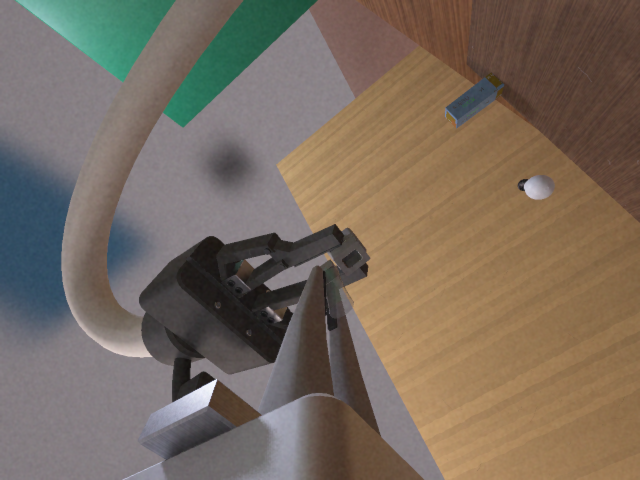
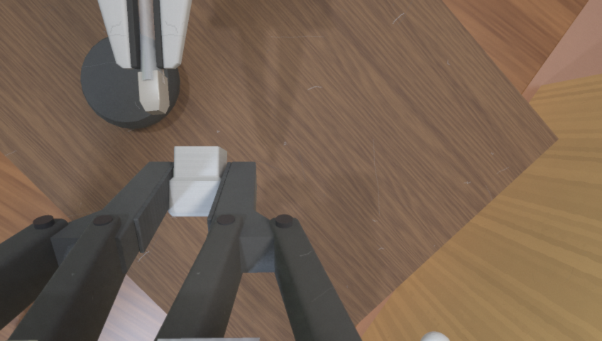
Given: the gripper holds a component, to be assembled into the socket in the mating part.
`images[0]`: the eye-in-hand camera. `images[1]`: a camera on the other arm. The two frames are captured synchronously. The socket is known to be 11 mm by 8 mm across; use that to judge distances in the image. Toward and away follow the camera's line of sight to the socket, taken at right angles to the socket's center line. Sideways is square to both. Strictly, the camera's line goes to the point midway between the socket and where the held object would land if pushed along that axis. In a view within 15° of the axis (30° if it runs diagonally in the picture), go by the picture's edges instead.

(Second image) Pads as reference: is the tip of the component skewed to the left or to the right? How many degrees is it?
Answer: 5° right
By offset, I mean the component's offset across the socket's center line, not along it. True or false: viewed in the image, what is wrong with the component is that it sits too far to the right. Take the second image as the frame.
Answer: False
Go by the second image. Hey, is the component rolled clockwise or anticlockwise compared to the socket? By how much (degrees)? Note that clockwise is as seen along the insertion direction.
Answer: 2° clockwise
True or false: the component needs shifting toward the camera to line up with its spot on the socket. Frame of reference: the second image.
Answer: False
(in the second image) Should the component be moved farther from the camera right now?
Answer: Yes
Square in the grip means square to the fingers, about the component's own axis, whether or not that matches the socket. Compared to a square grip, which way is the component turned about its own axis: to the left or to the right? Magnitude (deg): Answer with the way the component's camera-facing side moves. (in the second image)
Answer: 0°
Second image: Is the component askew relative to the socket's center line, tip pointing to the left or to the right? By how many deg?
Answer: 5° right
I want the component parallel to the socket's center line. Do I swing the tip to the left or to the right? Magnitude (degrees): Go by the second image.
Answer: 5° left
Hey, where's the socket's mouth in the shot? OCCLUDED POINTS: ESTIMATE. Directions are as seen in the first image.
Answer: [352, 259]
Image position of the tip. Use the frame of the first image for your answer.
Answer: [326, 266]
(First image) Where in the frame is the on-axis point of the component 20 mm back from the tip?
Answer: [331, 280]
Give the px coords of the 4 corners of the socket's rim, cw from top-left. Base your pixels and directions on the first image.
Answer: [341, 260], [355, 249], [362, 258], [348, 268]
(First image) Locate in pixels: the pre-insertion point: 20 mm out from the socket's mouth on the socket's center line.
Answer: [361, 273]
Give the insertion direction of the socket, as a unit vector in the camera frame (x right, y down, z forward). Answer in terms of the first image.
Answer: [-0.17, -0.34, 0.92]
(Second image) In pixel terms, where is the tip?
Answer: [155, 112]
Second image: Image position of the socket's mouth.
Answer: [202, 149]
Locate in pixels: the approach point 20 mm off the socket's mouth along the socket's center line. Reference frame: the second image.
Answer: [202, 95]
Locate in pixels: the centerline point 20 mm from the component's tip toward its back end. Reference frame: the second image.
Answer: [151, 54]
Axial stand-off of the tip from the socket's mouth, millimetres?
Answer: 10.9 mm
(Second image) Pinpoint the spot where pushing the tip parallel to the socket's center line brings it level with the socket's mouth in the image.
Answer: [155, 144]
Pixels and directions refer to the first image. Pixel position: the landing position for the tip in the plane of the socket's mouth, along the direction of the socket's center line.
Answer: [322, 258]
